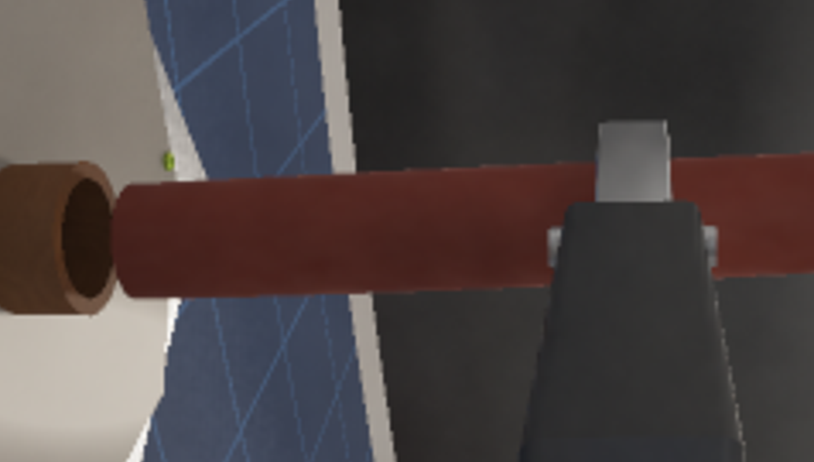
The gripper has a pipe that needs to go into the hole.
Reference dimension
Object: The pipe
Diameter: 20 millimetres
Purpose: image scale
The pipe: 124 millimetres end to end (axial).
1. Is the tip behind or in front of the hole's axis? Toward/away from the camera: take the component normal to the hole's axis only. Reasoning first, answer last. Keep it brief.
Tip at [134, 241], hole at [89, 238]
Gap along the axis ≈ 5.5 mm
Pushed straight in, it lands at [106, 242]
Its miss has a component of 16.9 px away from the viewer
Scale that way ≈ 2.55 px/mm
Offset = 16.9 / 2.55 = 6.6 mm
=> Behind
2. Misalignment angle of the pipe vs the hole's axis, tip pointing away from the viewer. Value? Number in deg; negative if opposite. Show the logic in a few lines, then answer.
If it were straight, the pipe would be seen about 65° from end-on
It's seen about 67° from end-on
Its back end leans 67 - 65 = 2° away from the viewer, so its tip points toward the viewer
=> -2
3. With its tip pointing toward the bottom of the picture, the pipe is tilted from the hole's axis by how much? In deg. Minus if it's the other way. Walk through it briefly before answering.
Tip at [134, 241]
50 mm back along its center line: [416, 230]
If it were straight, that would be at [414, 236]
The difference has a component of 5.9 px toward the top of the picture
At about 6.13 px/mm, that's 5.9 / 6.13 = 1.0 mm
Its back end leans asin(1.0 / 50) = 1° that way, so its tip points toward the bottom of the picture
=> 1
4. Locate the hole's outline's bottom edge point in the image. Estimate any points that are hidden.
[91, 298]
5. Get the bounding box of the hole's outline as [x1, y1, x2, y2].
[61, 178, 114, 298]
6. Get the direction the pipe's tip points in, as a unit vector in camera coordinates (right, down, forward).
[-1.00, 0.04, -0.03]
